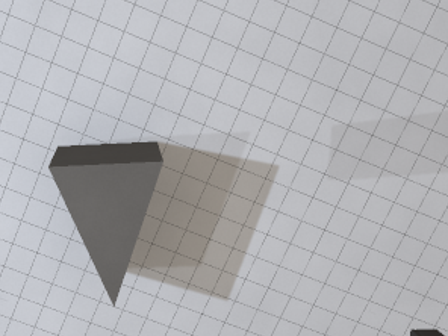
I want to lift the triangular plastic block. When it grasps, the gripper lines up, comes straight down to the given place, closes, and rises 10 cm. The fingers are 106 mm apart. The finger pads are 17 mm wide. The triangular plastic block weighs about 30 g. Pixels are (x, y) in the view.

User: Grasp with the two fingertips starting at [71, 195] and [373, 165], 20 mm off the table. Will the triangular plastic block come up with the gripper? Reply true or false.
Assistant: false
